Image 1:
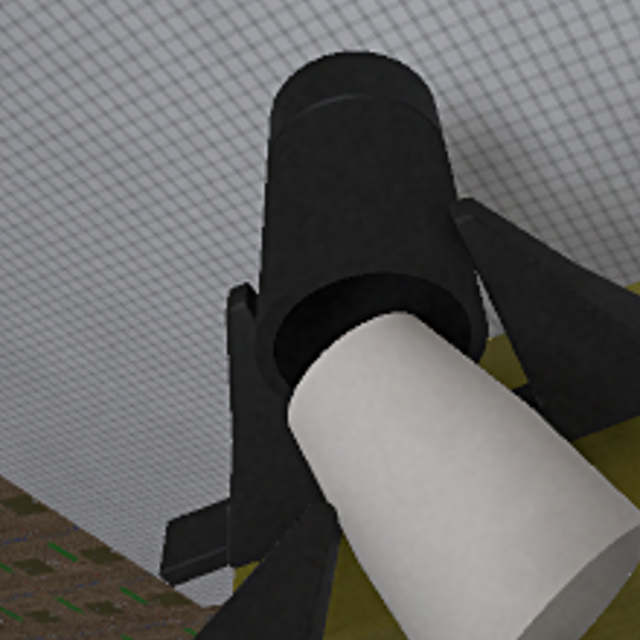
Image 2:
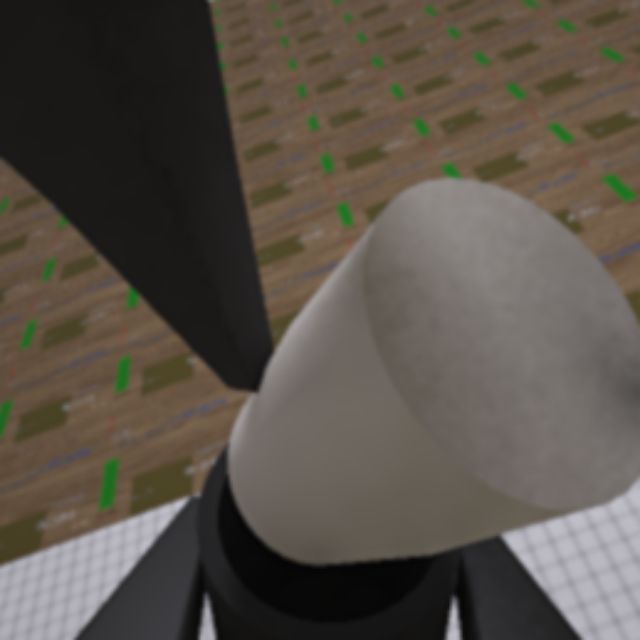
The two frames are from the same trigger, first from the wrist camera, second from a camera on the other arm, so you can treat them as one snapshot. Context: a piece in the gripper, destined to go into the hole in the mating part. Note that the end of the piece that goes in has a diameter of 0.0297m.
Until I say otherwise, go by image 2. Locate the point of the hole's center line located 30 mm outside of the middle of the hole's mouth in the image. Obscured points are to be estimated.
(329, 345)
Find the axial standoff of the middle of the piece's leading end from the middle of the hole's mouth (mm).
6.4
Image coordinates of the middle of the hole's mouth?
(330, 504)
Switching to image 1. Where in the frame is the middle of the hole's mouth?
(374, 345)
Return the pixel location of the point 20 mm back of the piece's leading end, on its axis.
(442, 475)
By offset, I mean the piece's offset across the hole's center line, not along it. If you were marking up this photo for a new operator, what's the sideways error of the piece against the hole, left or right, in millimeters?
Left, 2.7 mm
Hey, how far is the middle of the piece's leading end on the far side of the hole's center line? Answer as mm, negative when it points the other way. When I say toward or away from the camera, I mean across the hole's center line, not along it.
-0.8
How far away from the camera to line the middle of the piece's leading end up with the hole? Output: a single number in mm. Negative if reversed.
0.8
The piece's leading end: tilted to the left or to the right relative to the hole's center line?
Left
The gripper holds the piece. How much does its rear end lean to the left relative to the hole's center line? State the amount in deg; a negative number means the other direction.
-31
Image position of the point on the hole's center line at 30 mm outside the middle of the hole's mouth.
(390, 522)
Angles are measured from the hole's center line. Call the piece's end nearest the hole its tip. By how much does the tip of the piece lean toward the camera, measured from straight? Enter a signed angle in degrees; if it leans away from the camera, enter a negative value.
8°
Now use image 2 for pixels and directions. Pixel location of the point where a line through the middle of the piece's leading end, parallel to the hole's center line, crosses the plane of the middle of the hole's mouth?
(314, 493)
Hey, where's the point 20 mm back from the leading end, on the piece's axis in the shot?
(386, 413)
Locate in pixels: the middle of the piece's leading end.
(313, 464)
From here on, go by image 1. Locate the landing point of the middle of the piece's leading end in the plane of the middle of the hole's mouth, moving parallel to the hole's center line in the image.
(357, 344)
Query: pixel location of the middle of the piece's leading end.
(359, 376)
